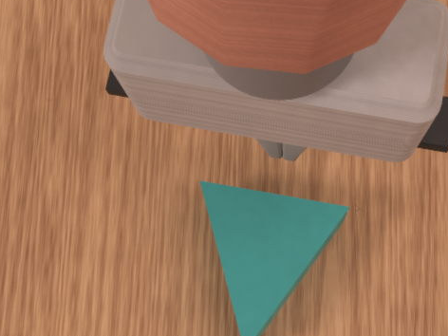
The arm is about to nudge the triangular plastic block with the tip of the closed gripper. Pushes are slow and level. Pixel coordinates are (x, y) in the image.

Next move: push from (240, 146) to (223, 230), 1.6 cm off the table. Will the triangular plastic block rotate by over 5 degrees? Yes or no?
Yes

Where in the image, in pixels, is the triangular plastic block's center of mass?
(266, 250)
